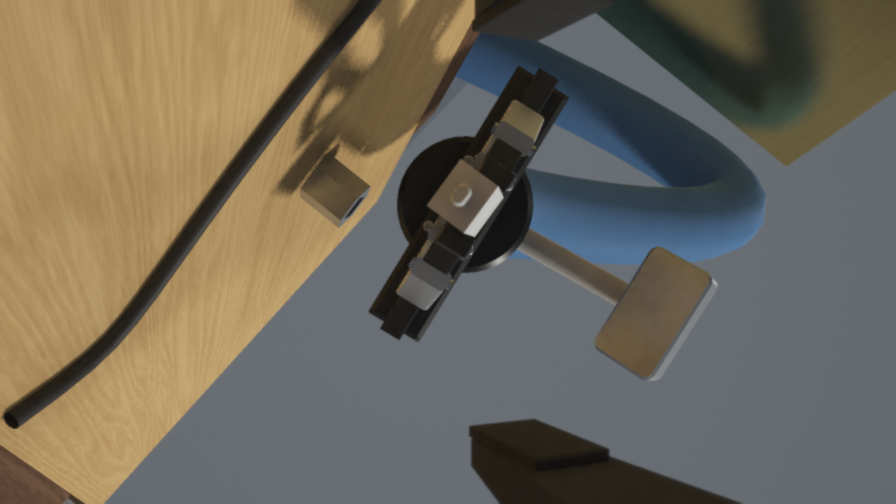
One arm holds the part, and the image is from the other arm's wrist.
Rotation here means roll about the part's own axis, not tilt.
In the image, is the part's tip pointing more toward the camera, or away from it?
Toward
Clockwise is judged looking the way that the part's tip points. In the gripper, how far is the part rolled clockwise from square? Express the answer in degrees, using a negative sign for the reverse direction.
-5
